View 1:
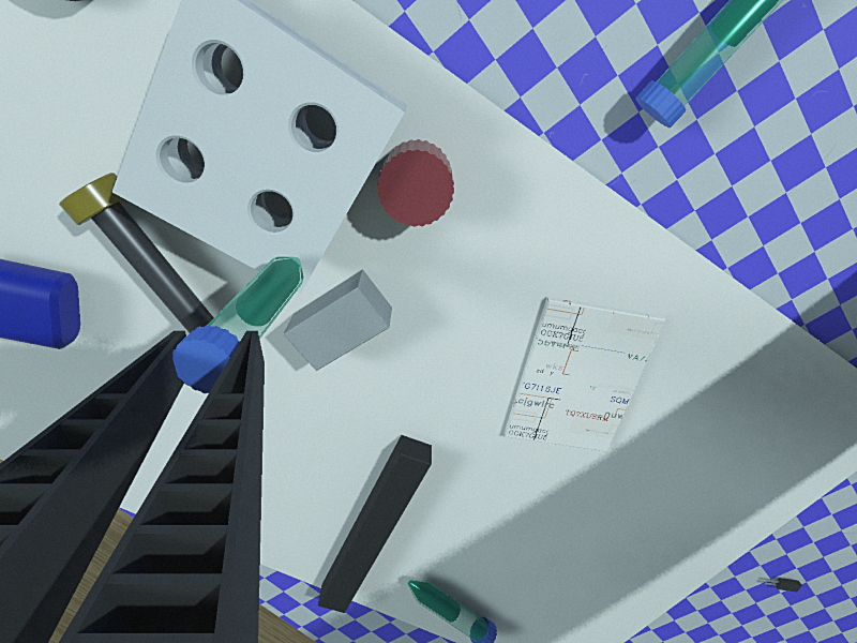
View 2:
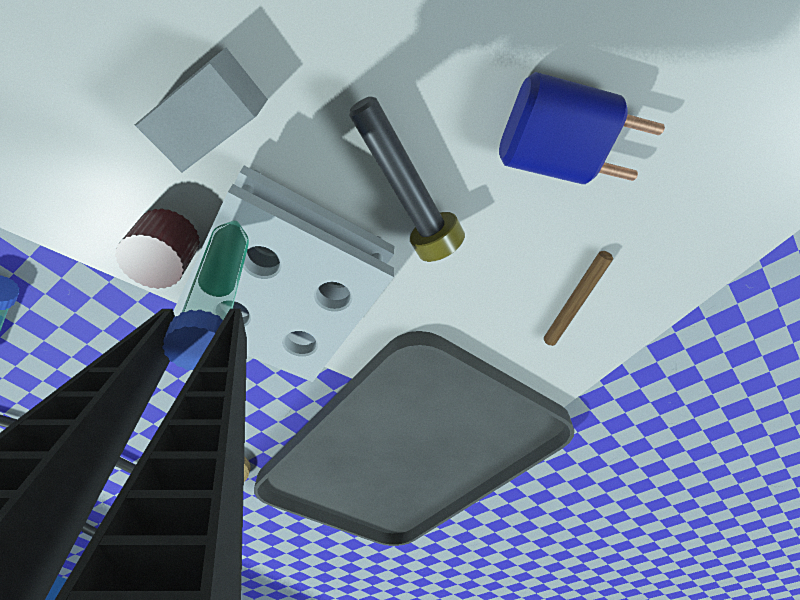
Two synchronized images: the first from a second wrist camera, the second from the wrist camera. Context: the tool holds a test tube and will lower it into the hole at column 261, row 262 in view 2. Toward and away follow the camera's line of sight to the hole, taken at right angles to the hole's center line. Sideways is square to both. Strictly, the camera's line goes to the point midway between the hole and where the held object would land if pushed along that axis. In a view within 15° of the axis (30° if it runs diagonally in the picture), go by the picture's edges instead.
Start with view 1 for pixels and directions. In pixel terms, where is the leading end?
(296, 261)

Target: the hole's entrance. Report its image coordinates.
(271, 212)

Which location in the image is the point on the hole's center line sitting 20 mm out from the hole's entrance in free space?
(254, 230)

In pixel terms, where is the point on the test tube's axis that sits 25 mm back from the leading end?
(270, 290)

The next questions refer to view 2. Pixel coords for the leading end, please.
(235, 224)

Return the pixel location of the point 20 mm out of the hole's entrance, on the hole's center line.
(249, 293)

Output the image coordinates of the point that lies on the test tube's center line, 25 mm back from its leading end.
(223, 259)

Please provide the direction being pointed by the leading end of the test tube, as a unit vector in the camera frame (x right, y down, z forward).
[-0.11, -0.60, 0.79]

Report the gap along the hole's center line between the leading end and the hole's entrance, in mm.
0.3

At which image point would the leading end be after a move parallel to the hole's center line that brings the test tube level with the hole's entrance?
(235, 223)

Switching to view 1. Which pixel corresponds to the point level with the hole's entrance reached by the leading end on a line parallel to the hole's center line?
(296, 260)

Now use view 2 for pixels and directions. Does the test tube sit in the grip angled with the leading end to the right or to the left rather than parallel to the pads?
left

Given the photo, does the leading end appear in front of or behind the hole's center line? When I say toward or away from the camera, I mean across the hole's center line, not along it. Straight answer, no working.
in front

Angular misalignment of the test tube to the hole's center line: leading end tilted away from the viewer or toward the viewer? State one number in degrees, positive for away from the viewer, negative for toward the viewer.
4

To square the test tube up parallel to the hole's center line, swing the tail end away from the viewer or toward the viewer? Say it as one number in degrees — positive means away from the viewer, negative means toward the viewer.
4

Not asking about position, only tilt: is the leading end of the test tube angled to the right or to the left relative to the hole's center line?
left
